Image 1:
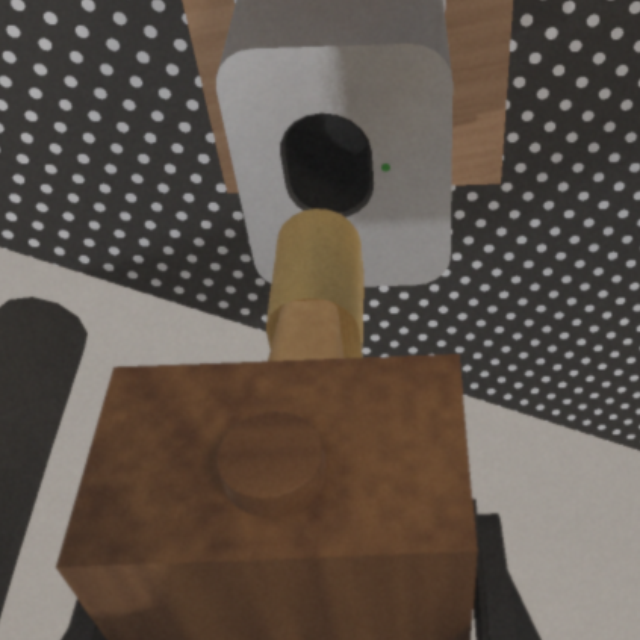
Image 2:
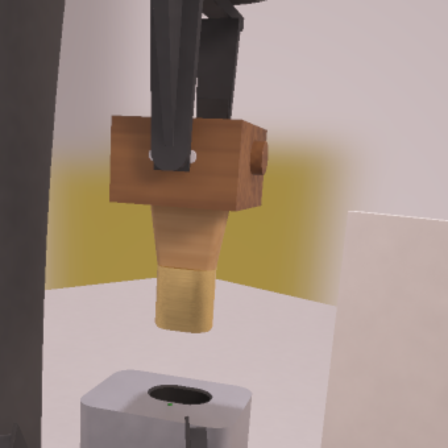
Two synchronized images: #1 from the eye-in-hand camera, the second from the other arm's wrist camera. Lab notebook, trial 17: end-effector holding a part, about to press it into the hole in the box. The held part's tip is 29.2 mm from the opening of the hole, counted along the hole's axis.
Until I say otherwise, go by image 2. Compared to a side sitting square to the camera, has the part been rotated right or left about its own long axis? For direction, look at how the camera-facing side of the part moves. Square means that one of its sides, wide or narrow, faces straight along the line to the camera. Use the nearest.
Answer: Left

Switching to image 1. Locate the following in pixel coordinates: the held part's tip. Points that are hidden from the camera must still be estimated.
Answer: (321, 255)

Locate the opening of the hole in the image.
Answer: (327, 169)

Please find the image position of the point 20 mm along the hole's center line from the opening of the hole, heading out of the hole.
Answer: (323, 226)

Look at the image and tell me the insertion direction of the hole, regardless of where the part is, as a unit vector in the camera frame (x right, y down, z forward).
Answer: [-0.03, -0.74, 0.67]

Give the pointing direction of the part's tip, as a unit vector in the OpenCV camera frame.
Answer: [-0.03, -0.74, 0.67]

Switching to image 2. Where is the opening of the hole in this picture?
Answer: (179, 394)

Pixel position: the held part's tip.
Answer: (183, 326)

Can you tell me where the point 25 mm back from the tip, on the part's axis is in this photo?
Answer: (186, 266)

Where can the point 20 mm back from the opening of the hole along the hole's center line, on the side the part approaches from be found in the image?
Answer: (182, 348)

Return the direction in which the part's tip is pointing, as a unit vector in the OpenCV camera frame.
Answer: [-0.05, 0.97, 0.24]

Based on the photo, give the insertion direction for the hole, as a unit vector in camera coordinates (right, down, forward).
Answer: [-0.05, 0.97, 0.24]

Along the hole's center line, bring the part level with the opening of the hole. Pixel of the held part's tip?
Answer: (179, 394)

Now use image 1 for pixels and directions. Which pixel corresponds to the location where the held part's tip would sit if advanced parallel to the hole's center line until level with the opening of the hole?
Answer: (327, 169)
